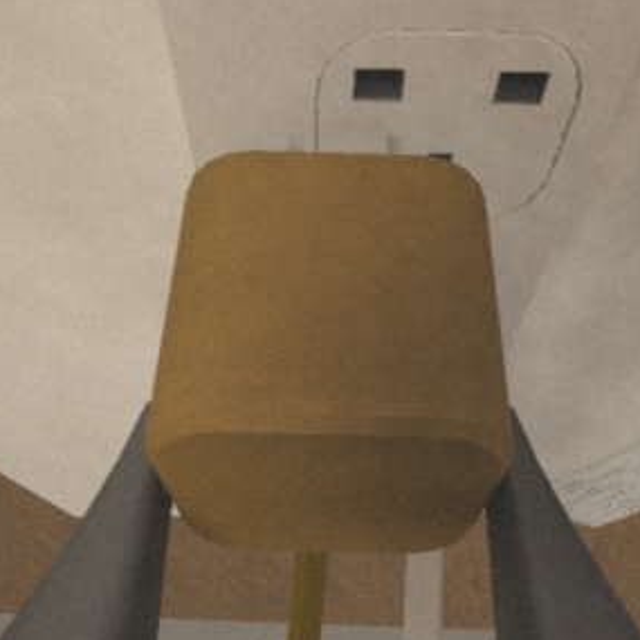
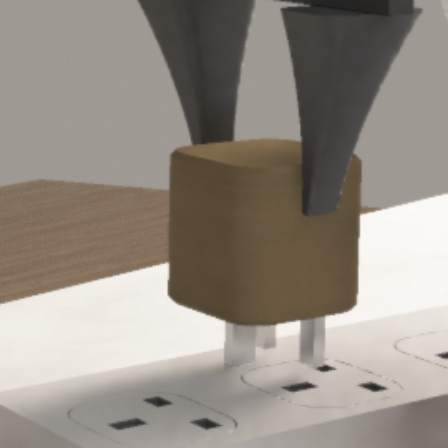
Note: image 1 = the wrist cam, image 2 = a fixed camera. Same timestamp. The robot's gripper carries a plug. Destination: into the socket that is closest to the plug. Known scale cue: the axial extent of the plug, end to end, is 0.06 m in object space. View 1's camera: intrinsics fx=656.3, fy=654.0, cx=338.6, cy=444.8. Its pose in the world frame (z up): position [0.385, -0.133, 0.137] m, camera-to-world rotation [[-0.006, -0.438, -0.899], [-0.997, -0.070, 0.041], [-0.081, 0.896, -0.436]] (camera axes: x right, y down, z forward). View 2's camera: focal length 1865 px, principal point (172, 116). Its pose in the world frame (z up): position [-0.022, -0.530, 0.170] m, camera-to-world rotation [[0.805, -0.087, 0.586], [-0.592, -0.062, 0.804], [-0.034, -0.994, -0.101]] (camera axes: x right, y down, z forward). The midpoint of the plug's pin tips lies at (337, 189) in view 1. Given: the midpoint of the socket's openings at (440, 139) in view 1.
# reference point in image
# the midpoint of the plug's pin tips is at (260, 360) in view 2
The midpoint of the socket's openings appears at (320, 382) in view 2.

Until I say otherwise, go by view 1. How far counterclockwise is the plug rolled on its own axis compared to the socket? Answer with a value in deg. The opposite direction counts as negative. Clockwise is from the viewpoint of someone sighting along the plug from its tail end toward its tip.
0

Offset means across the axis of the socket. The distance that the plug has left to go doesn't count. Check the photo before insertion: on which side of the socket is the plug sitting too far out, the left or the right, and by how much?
The left, 17.8 mm

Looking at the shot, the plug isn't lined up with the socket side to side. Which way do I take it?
Right

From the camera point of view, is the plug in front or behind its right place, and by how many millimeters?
Behind, 5.9 mm

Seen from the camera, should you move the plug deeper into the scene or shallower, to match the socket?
Shallower

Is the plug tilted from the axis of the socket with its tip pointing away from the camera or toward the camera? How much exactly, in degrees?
away, 1°
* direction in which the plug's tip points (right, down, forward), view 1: [0.02, -0.89, 0.45]
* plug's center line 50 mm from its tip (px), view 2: (264, 186)
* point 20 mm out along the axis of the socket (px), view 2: (322, 312)
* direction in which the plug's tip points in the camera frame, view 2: [-0.01, 0.99, 0.14]
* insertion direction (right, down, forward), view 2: [-0.01, 0.99, 0.16]
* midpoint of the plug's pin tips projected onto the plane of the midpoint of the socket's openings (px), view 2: (260, 372)
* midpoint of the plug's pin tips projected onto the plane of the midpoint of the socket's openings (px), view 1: (337, 175)

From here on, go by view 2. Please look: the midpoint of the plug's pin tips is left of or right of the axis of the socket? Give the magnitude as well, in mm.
left, 16.8 mm

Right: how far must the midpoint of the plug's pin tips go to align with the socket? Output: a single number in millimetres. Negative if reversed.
16.8
